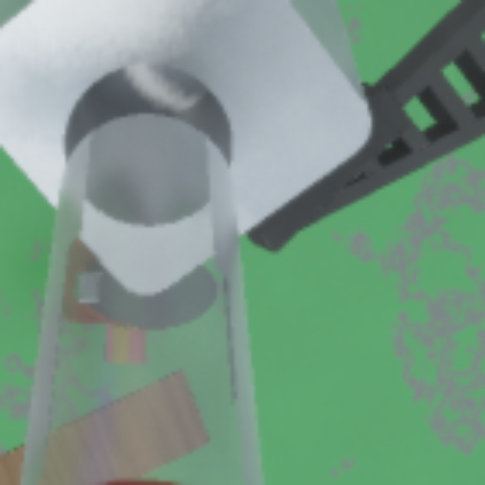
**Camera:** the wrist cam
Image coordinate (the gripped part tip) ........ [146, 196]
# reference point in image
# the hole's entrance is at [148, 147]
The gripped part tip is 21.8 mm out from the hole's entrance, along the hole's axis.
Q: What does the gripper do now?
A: It's lined up and straight, so push it straight in.
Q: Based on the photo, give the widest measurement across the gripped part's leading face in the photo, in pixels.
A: 157 px
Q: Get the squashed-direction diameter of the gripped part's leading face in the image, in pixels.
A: 148 px
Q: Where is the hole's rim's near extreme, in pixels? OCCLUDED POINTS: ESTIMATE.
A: [151, 63]
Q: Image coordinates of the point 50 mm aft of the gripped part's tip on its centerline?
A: [144, 343]
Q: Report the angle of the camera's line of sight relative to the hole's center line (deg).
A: 20 degrees
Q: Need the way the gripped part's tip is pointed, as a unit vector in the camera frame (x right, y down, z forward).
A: [0.01, -0.52, 0.85]
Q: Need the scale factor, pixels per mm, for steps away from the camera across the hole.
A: 6.0
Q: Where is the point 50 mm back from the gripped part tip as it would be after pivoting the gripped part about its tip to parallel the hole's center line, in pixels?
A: [142, 342]
